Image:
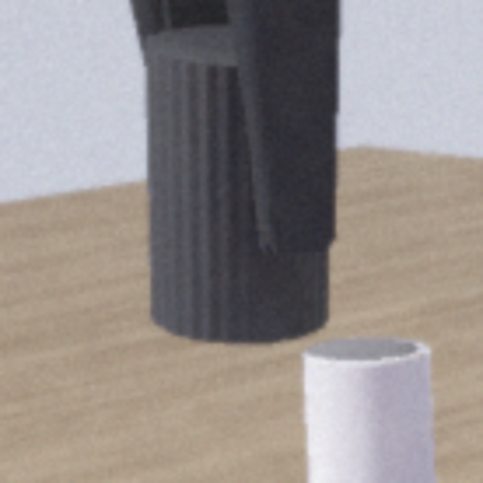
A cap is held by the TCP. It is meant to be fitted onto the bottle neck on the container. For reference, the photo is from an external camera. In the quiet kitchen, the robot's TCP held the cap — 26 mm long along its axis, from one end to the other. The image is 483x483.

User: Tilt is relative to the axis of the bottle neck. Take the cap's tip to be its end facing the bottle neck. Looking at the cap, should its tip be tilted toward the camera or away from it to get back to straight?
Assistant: toward
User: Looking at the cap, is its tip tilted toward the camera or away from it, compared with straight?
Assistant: away
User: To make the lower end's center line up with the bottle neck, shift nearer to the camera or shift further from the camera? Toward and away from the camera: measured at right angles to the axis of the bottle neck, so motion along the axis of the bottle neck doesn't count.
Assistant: Nearer
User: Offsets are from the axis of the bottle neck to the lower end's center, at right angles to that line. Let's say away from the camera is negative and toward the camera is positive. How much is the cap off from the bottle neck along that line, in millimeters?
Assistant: -6 mm
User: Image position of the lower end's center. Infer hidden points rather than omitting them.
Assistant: (239, 317)
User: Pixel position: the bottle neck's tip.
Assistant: (366, 349)
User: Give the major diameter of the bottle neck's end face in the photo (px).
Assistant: 126 px
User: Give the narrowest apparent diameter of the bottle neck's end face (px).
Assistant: 26 px
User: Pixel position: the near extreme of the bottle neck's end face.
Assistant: (368, 362)
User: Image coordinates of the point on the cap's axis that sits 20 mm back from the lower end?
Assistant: (238, 109)
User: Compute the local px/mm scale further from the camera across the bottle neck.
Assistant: 2.2
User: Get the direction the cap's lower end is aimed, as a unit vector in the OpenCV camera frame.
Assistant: [-0.06, 0.89, 0.45]
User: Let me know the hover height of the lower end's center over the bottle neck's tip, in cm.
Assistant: 0.2 cm
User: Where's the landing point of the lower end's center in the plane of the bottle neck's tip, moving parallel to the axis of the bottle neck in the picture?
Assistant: (241, 341)
